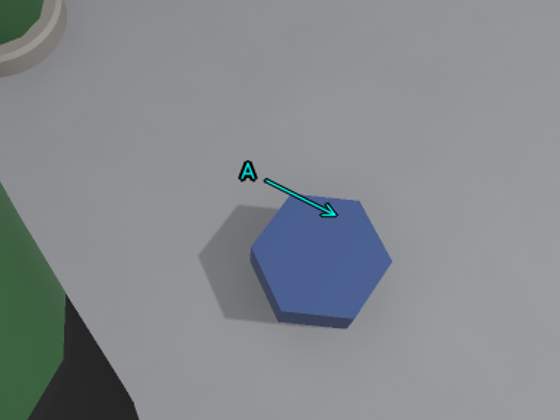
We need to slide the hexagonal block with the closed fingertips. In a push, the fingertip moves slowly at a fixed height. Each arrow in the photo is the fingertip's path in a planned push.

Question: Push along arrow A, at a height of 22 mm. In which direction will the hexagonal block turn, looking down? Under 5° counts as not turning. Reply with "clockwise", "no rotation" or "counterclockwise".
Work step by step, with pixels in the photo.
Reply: The push goes from [266, 180] to [334, 215].
In the photo, it goes mostly right.
The center of mass is at [318, 261]. Projected to the push's height, it's at [320, 257].
The push's line passes above the center of mass.
Pushing right, above the center of mass, turns it clockwise.
Answer: clockwise
